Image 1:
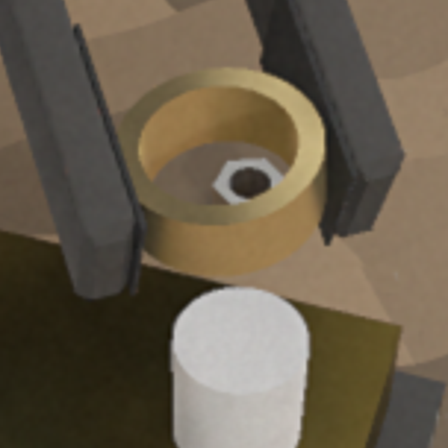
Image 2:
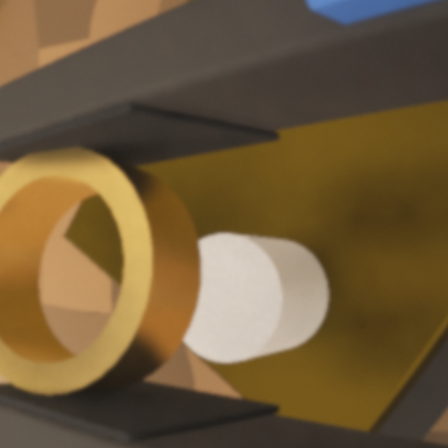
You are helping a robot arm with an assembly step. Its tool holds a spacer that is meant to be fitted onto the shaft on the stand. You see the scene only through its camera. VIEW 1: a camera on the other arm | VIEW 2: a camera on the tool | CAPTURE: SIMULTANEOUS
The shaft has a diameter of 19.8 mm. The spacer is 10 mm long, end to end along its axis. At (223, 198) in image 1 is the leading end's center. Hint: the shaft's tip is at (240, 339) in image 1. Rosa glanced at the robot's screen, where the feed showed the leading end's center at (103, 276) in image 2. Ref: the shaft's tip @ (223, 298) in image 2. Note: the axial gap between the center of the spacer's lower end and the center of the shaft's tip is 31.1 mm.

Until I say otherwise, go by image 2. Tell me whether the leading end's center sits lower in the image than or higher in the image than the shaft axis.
higher
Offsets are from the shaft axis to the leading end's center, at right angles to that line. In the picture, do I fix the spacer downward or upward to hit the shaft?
Fix it downward in the picture.
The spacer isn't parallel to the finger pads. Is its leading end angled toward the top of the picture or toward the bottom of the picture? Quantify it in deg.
down, 5 deg
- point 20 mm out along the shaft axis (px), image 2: (154, 302)
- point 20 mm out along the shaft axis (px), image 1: (245, 249)
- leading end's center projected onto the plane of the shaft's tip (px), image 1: (218, 345)
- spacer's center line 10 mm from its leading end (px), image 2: (47, 268)
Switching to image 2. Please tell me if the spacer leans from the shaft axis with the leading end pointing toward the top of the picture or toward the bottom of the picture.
down
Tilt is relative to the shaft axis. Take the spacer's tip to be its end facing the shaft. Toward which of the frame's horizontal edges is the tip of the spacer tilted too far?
Toward the bottom edge
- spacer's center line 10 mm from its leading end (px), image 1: (218, 145)
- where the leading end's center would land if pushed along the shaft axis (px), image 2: (223, 275)
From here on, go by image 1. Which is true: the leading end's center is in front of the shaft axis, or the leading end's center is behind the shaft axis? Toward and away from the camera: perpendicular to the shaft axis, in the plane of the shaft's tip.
in front
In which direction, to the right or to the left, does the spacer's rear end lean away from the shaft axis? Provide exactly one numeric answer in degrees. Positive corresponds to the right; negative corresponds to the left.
-5
